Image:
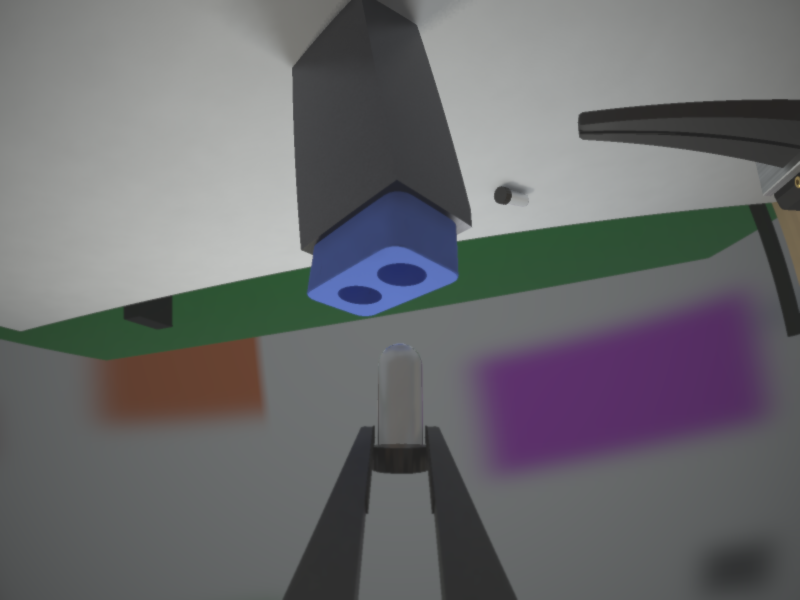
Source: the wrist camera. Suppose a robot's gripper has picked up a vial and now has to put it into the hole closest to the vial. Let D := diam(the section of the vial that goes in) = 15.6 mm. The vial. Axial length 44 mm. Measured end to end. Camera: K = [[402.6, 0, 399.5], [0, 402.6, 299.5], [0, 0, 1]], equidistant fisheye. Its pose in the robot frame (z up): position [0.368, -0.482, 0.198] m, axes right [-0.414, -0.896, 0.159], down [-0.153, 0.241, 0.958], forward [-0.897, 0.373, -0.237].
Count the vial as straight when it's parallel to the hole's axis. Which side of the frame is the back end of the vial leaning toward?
Right
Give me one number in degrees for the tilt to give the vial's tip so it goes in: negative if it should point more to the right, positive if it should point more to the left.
-2°
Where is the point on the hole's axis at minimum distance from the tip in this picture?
(399, 343)
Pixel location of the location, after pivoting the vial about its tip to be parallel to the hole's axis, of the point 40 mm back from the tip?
(396, 458)
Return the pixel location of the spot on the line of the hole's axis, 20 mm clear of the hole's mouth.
(400, 324)
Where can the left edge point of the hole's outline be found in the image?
(376, 274)
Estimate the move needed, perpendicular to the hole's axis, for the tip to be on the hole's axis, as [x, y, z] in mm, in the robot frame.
[0.2, 0.2, -0.1]
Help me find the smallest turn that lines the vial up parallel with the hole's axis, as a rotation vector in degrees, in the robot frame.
[2, 8, -1]
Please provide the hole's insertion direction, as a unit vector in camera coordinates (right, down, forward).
[0.04, -0.91, 0.41]
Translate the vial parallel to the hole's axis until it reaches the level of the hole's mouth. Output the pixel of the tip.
(402, 275)
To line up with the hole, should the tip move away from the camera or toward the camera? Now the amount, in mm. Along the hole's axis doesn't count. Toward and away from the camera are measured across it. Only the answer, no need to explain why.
0 mm
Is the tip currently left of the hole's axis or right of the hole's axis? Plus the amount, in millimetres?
0 mm
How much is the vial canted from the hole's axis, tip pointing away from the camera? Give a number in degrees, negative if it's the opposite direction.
-8
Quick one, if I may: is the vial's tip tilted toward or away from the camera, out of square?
Toward
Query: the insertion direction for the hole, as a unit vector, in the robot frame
[-0.24, -0.10, -0.97]
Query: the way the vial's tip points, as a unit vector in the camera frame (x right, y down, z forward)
[0.00, -0.96, 0.27]
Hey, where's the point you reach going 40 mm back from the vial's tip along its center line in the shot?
(400, 457)
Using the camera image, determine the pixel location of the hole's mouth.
(401, 275)
